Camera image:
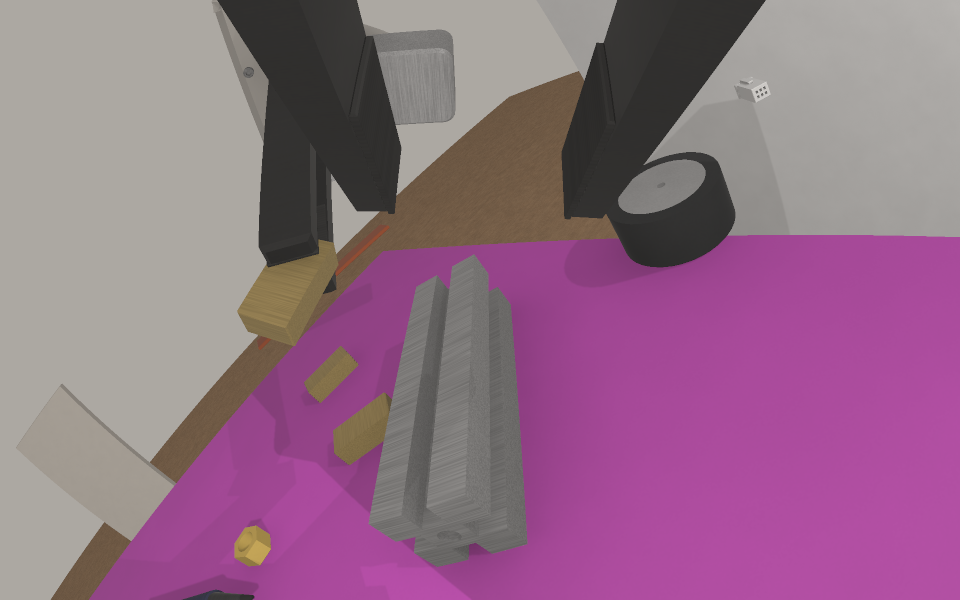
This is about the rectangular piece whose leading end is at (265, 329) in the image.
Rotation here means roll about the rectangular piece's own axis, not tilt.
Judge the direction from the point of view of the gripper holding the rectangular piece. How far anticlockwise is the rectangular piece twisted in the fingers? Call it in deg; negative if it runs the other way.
6
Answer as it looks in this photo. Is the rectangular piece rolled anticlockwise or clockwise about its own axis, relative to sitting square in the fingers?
Clockwise
